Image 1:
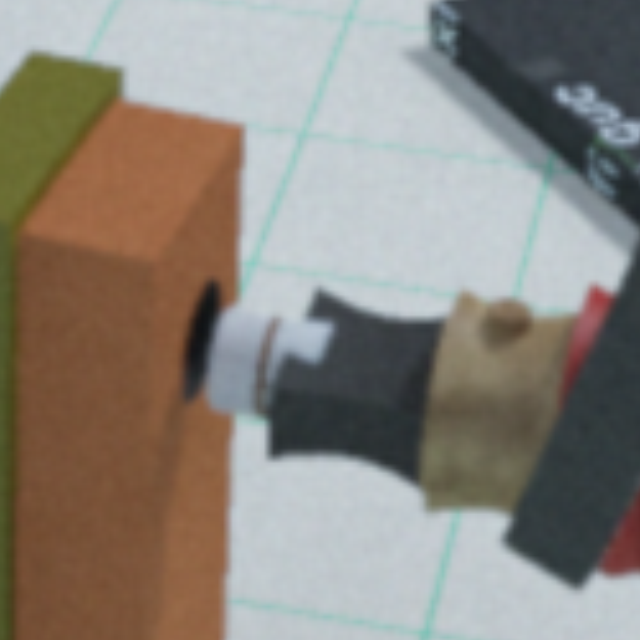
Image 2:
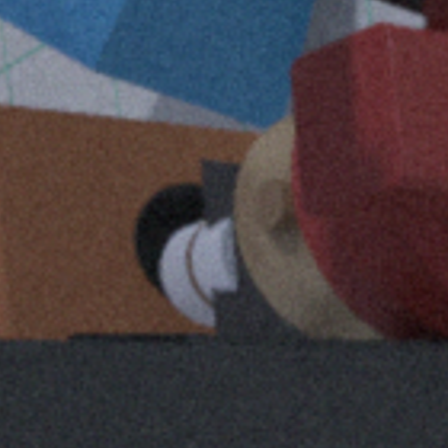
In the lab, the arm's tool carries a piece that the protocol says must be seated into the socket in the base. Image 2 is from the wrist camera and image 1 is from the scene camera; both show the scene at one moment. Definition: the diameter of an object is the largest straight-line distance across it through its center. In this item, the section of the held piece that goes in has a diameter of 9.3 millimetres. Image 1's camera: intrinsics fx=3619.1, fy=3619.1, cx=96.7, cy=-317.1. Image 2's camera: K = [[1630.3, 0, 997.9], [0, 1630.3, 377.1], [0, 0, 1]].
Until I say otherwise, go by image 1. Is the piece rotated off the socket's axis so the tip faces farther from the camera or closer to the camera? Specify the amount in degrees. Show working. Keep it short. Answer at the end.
If it were straight, the piece would be seen about 76° from end-on
It's seen about 78° from end-on
Its tail end leans 78 - 76 = 2° farther from the camera, so its tip points closer to the camera
Answer: 2 degrees closer

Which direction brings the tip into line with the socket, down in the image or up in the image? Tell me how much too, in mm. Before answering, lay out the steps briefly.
Tip at (221, 358), socket at (201, 340)
Gap along the axis ≈ 2.9 mm
Pushed straight in, it lands at (190, 351)
Its miss has a component of 13.2 px down in the image
Scale that way ≈ 11.14 px/mm
Offset = 13.2 / 11.14 = 1.2 mm
Answer: 1.2 mm up

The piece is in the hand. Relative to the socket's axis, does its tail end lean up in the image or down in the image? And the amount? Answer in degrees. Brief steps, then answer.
Tip at (221, 358)
30 mm back along its center line: (548, 419)
If it were straight, that would be at (544, 431)
The difference has a component of 11.9 px up in the image
At about 11.53 px/mm, that's 11.9 / 11.53 = 1.0 mm
Its tail end leans asin(1.0 / 30) = 2° that way, so its tip points down in the image
Answer: 2 degrees up

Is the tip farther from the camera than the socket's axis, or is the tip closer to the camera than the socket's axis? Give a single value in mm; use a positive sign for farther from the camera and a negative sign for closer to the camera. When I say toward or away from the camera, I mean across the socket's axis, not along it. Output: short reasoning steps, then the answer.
Image 1: tip at (221, 358), socket at (201, 340)
Image 2: tip at (209, 276), socket at (197, 246)
Let g be the gap along the axis, d the offset away from image 1's camera, and s the offset downward in image 1
s ≈ 1.2 mm
In image 1 it looks 2.1 mm out along the axis: 0.97 g + 0.25 d = 2.1
In image 2 it looks 2.8 mm across the axis (down is positive): -0.63 d + 0.78 s = 2.8
Solving: g = 2.9 mm, d = -3.0 mm
Answer: -3.0

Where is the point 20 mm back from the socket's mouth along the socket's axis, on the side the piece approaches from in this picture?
(412, 387)

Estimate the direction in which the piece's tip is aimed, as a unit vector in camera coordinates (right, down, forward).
[-0.95, -0.13, 0.27]

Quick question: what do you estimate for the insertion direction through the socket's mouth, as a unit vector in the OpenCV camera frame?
[-0.94, -0.15, 0.31]

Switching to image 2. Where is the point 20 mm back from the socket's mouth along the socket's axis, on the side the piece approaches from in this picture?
(330, 212)

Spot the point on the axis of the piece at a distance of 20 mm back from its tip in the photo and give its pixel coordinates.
(344, 231)

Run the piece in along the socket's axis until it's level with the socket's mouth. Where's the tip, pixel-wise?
(191, 280)
